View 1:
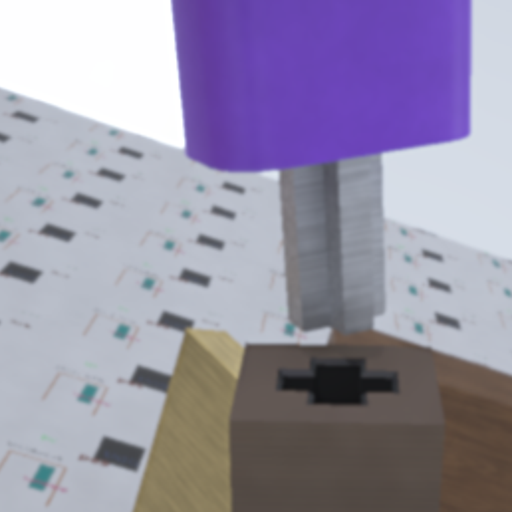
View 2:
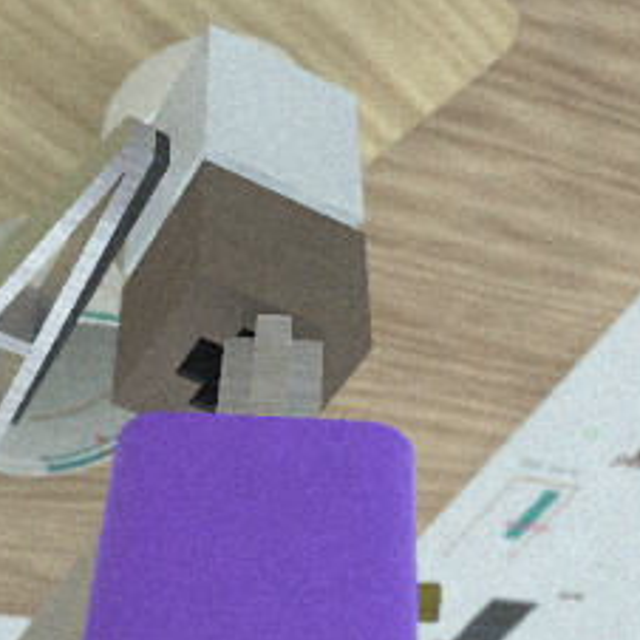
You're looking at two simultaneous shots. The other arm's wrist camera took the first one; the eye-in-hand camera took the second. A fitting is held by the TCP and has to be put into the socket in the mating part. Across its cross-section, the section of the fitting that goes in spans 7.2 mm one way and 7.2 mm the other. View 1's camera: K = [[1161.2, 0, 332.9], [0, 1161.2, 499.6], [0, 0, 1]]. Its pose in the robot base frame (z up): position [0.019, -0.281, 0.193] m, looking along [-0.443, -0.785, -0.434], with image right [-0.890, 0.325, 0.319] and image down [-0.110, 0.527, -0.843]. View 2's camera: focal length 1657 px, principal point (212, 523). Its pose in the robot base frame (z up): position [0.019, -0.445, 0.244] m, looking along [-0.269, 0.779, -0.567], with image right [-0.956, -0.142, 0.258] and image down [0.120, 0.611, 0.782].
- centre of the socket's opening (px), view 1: (337, 380)
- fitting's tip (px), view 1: (337, 319)
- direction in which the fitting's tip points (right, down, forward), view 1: [0.04, 0.88, 0.48]
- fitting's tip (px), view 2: (273, 351)
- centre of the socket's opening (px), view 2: (239, 376)
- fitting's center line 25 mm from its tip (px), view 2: (253, 604)
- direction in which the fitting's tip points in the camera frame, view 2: [0.08, -0.71, 0.70]
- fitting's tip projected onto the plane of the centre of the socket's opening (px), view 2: (273, 327)
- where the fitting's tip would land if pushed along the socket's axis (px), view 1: (336, 352)

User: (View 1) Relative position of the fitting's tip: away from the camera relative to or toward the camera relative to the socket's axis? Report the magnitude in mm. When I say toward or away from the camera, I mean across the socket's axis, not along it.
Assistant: away, 5.6 mm

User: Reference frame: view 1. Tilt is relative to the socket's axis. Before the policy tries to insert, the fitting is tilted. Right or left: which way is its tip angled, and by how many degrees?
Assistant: Right, 3 degrees

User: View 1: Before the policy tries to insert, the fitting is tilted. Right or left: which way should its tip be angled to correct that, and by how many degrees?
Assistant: Left, 3 degrees

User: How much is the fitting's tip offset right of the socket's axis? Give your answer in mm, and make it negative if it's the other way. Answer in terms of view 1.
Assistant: -0.1

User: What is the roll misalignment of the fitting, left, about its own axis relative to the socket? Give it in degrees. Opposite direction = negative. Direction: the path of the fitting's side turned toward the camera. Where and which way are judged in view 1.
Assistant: -28

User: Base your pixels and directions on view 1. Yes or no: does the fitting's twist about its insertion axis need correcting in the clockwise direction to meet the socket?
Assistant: Yes

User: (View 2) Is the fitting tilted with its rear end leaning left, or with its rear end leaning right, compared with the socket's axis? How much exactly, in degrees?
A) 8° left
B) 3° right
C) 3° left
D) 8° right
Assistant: C

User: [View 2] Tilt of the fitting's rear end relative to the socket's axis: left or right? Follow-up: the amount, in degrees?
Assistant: left, 3°
